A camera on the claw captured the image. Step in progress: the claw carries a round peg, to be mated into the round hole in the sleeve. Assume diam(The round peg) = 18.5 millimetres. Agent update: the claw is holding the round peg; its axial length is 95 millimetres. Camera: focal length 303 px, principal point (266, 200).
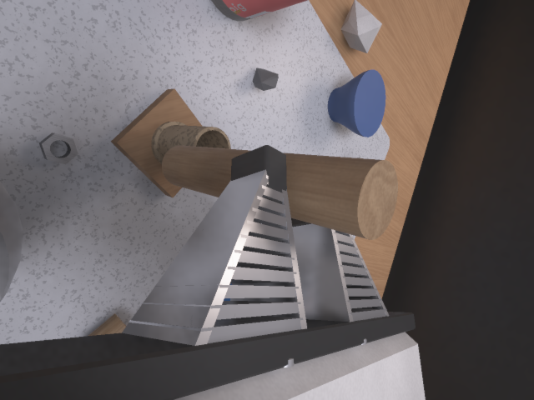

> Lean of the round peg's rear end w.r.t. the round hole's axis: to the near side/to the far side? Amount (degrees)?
near side, 2 degrees
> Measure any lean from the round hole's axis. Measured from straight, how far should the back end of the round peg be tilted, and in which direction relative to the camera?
2°, away from the camera
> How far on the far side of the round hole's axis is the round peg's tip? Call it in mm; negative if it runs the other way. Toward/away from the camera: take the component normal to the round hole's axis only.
-18
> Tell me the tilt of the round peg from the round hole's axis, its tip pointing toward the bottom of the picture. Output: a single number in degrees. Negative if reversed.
2
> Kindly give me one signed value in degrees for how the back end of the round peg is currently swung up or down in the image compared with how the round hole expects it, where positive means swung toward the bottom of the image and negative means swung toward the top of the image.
-2°
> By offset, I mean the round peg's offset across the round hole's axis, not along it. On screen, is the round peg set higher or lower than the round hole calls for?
lower
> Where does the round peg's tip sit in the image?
(181, 166)
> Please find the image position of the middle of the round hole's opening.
(213, 150)
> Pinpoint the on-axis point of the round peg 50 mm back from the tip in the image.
(252, 178)
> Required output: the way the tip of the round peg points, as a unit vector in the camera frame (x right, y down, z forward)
[-0.68, -0.16, 0.72]
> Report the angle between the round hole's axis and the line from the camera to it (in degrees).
35 degrees
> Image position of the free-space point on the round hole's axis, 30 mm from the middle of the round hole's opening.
(253, 156)
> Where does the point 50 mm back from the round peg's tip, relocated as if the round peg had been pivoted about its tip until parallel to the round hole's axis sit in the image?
(256, 183)
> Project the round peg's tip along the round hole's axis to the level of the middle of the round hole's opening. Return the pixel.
(178, 165)
